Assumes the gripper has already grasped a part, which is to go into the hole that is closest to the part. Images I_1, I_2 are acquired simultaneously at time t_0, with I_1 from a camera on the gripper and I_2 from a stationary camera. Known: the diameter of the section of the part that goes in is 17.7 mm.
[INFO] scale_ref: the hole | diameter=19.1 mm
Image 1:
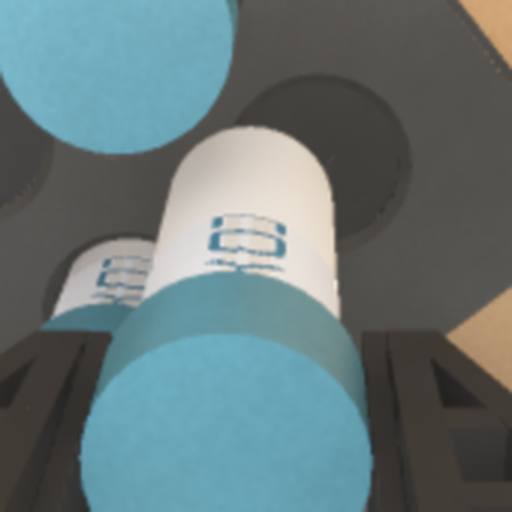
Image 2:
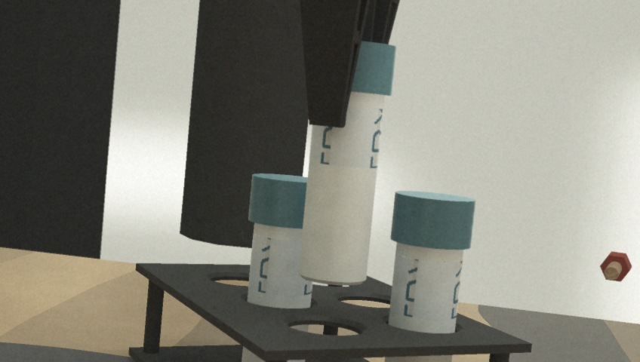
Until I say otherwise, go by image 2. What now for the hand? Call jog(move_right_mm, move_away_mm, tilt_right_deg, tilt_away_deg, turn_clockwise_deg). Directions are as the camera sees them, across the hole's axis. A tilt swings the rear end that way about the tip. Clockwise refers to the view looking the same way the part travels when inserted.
jog(-0.6, -7.4, 0, 0, 0)
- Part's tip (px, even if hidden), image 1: (251, 204)
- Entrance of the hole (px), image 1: (317, 167)
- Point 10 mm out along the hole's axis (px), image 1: (318, 194)
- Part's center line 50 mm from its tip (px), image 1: (232, 402)
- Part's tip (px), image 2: (331, 279)
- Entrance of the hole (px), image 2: (324, 324)
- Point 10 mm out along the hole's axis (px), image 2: (328, 285)
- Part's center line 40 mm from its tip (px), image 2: (346, 125)
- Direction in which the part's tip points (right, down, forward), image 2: [-0.10, 0.99, 0.08]
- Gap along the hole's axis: 10.4 mm
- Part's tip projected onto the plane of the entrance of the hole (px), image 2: (328, 318)
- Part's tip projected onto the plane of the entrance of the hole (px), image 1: (253, 175)

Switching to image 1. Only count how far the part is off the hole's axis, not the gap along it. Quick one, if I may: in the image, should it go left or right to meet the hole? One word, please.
right

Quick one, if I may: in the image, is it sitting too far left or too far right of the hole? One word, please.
left
